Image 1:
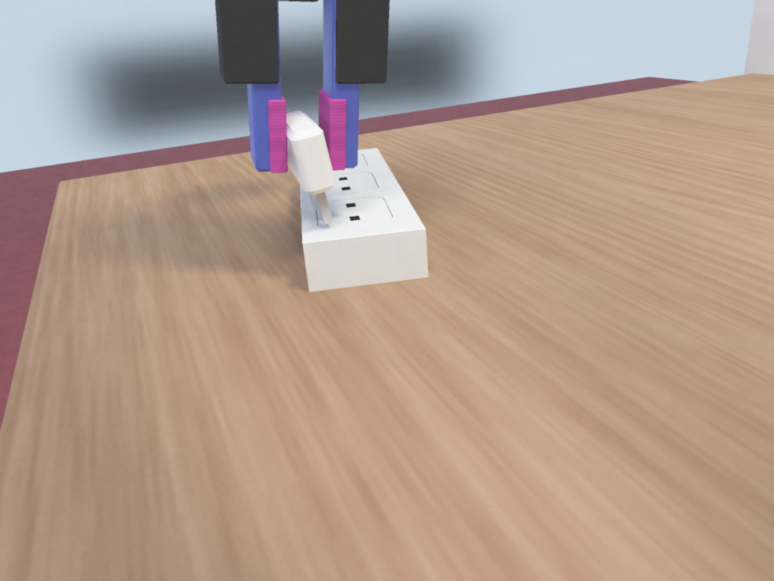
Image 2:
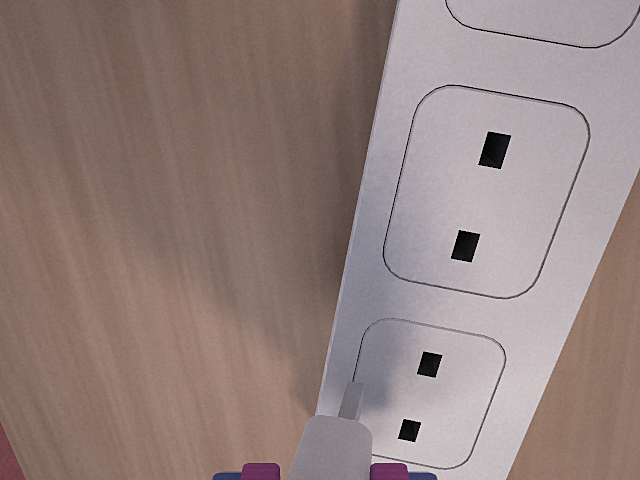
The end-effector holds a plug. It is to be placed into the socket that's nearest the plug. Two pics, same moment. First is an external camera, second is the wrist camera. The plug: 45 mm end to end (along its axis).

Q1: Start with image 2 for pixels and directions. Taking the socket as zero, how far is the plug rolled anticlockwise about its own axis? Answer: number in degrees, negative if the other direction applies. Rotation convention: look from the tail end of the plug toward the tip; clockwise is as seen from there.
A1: 9

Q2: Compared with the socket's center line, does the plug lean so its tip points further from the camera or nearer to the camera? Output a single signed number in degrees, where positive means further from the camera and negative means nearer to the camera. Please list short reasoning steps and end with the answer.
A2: Tip at [355, 422]
10 mm back along its center line: [347, 453]
If it were straight, that would be at [353, 452]
The difference has a component of 1.4 px further from the camera
At about 3.14 px/mm, that's 1.4 / 3.14 = 0.4 mm
Its tail end leans asin(0.4 / 10) = 2° that way, so its tip points nearer to the camera
Final answer: -2

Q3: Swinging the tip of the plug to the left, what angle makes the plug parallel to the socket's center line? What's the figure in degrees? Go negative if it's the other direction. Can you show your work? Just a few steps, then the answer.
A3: Tip at [355, 422]
10 mm back along its center line: [347, 453]
If it were straight, that would be at [353, 452]
The difference has a component of 6.0 px to the left
At about 4.1 px/mm, that's 6.0 / 4.1 = 1.5 mm
Its tail end leans asin(1.5 / 10) = 9° that way, so its tip points to the right
Final answer: 9

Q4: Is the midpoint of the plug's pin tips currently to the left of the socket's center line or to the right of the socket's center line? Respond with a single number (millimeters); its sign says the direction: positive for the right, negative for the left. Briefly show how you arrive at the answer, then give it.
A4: Tip at [355, 422], socket at [419, 398]
Gap along the axis ≈ 3.1 mm
Pushed straight in, it lands at [355, 414]
Its miss has a component of 63.6 px to the left
Scale that way ≈ 3.81 px/mm
Offset = 63.6 / 3.81 = 16.7 mm
Final answer: -16.7

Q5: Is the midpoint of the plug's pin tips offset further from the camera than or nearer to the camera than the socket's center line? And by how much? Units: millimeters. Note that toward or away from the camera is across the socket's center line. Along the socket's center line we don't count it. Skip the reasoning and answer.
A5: 5.5 mm further
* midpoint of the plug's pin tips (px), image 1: [322, 214]
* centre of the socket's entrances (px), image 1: [352, 211]
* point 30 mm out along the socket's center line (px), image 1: [346, 150]
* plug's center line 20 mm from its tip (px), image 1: [311, 174]
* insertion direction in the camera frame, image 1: [0.08, 0.91, 0.41]
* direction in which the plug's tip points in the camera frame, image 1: [0.19, 0.85, 0.49]
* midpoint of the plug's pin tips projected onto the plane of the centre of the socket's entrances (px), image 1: [323, 220]

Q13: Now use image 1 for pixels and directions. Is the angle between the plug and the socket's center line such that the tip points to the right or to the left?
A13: right

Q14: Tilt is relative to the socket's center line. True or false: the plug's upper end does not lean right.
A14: true
